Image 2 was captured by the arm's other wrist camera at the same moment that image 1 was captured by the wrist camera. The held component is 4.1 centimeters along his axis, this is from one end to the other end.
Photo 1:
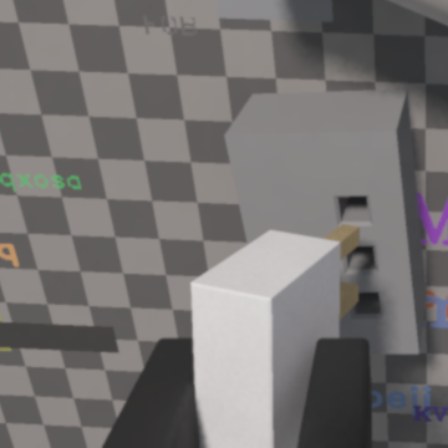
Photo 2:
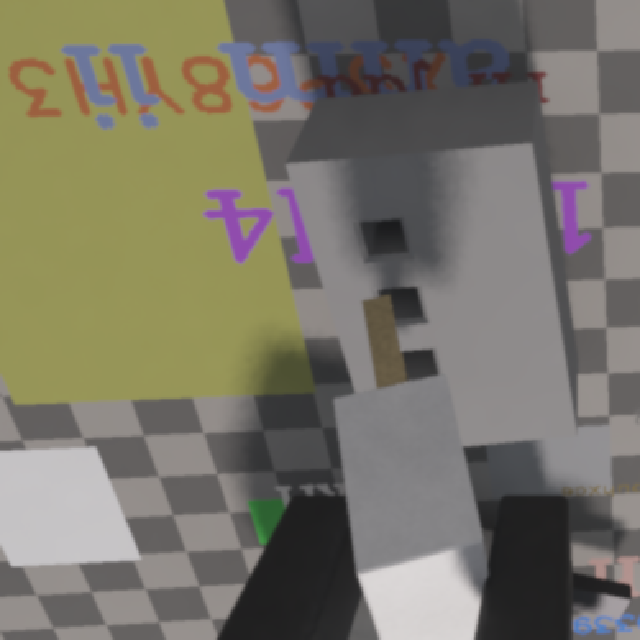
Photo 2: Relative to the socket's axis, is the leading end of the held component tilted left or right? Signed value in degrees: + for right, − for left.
-18

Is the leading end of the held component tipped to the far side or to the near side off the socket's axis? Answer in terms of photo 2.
Near side

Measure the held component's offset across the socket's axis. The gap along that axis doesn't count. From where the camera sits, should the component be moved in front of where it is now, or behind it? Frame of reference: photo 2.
in front

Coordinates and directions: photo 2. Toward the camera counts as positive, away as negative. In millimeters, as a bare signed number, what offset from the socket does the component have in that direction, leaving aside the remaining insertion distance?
-0.8

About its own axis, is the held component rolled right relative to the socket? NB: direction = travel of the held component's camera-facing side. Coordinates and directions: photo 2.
Yes

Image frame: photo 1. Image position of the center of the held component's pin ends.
[349, 291]

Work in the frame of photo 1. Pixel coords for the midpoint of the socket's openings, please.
[359, 260]

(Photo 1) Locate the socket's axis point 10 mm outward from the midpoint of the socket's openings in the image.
[351, 289]

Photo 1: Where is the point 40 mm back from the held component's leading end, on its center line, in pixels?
[237, 399]

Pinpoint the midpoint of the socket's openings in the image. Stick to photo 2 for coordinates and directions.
[400, 306]

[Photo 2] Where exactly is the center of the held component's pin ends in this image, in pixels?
[390, 361]

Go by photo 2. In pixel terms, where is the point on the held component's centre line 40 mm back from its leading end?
[438, 622]

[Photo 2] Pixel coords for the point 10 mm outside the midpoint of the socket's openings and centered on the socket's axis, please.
[390, 349]

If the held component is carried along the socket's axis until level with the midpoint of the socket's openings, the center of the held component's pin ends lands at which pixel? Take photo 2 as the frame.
[402, 311]

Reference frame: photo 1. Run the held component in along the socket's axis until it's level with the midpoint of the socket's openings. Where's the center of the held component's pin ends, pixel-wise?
[359, 256]

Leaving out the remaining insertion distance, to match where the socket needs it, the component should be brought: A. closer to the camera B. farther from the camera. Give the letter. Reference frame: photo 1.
B

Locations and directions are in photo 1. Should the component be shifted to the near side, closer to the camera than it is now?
No
